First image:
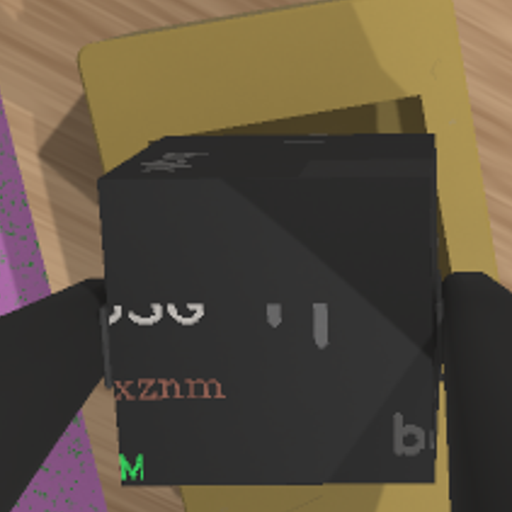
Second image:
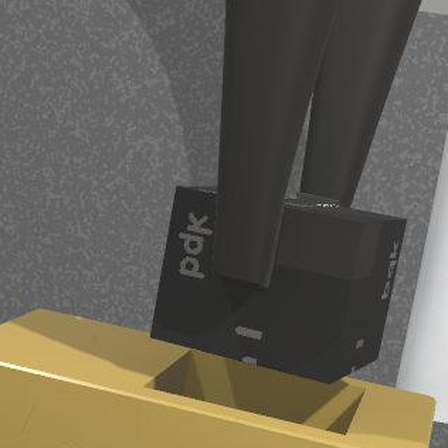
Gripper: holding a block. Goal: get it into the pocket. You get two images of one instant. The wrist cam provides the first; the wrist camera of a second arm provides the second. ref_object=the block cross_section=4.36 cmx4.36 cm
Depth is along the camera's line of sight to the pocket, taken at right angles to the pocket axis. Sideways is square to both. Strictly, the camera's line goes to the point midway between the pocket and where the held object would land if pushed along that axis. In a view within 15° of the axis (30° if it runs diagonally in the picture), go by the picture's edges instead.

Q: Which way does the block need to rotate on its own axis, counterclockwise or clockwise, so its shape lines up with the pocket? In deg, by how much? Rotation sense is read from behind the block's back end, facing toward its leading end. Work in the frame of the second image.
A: counterclockwise, 8.9°

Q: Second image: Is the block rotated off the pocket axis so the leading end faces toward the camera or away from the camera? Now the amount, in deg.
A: toward, 1.9°

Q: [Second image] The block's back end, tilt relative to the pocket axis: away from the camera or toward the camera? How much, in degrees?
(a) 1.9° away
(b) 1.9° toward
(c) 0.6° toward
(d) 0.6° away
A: a
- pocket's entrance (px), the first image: [310, 250]
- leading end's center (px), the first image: [305, 265]
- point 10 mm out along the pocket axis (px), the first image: [305, 265]
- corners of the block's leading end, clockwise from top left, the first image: [164, 135], [435, 133], [439, 388], [181, 390]
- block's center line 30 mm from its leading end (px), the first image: [277, 323]
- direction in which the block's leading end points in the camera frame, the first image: [0.00, -0.23, 0.97]
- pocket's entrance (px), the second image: [260, 387]
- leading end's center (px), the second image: [267, 349]
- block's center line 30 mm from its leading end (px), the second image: [291, 226]
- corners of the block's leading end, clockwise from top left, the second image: [149, 337], [216, 320], [377, 359], [330, 384]
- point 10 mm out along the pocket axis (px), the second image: [268, 348]
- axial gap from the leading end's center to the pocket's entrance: 10 mm
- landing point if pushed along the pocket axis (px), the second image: [260, 387]
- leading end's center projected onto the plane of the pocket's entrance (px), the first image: [311, 250]
